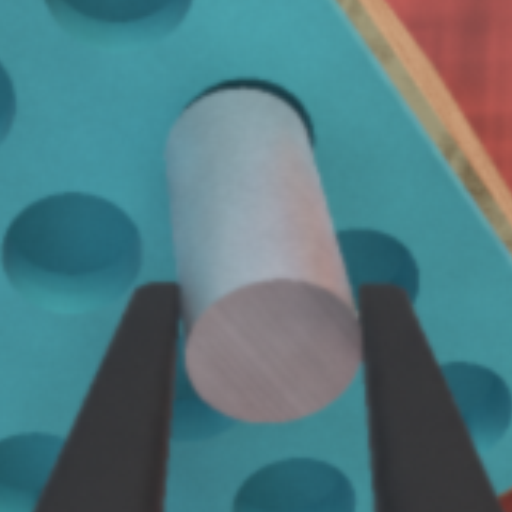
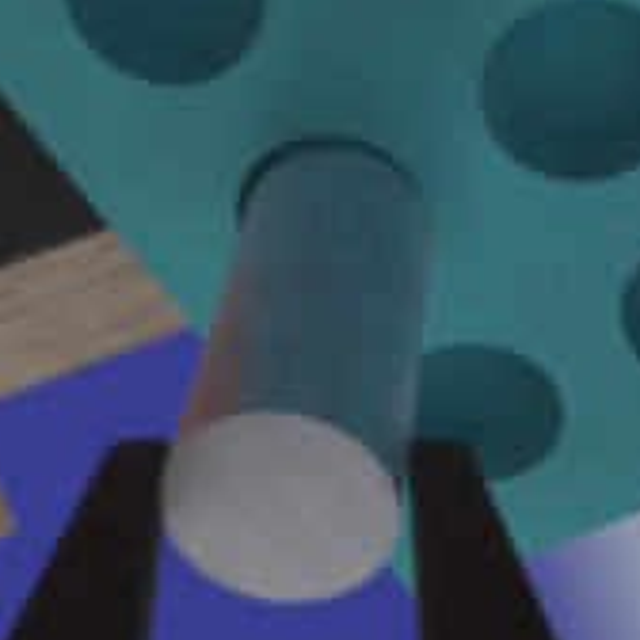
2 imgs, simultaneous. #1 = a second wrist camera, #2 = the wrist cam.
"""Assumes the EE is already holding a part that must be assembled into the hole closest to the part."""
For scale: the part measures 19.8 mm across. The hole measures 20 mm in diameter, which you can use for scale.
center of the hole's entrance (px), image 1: (243, 144)
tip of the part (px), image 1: (237, 153)
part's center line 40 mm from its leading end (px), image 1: (269, 325)
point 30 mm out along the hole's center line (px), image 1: (268, 253)
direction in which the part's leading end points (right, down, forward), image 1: [-0.11, -0.49, 0.87]
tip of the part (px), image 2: (338, 235)
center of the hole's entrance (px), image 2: (330, 219)
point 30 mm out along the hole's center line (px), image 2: (292, 396)
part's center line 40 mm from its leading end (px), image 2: (287, 472)
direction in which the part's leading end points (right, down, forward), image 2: [0.12, -0.58, 0.80]
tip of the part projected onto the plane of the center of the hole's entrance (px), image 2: (341, 221)
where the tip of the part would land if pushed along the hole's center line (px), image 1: (235, 143)
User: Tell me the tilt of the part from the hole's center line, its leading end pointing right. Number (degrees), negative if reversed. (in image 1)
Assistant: 1
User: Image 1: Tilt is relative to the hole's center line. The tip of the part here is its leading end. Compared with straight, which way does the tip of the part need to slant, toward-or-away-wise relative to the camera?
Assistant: Away from the camera
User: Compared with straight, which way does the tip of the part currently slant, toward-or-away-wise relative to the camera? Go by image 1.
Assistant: Toward the camera
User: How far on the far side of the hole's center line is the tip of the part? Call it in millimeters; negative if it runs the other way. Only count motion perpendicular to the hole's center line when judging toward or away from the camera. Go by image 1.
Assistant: -0.3
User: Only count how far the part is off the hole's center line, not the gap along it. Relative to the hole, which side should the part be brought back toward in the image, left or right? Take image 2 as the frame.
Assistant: Left
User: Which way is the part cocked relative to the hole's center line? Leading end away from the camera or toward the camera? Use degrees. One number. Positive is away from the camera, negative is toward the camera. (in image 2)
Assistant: 3
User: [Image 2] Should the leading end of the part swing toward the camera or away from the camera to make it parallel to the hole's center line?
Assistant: toward
